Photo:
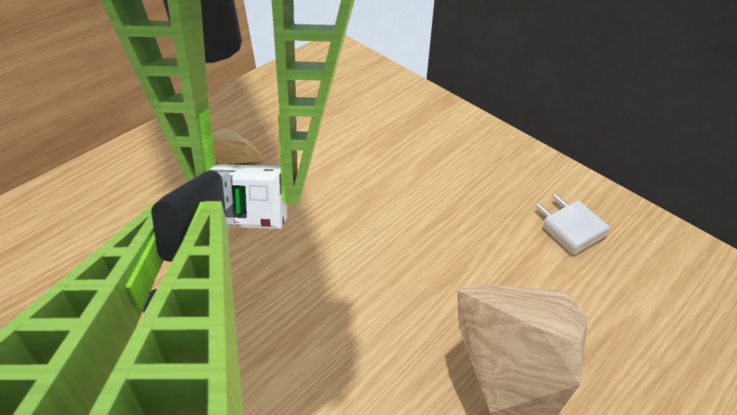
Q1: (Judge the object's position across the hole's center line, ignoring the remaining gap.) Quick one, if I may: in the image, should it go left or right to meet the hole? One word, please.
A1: right
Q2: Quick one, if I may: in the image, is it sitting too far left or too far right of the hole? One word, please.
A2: left
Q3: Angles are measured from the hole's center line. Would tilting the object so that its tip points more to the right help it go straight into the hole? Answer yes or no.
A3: no
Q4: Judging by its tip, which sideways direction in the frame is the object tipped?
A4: Right
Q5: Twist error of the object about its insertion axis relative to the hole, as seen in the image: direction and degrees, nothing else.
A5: counterclockwise 3°
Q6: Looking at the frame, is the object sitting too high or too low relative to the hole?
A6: Too high
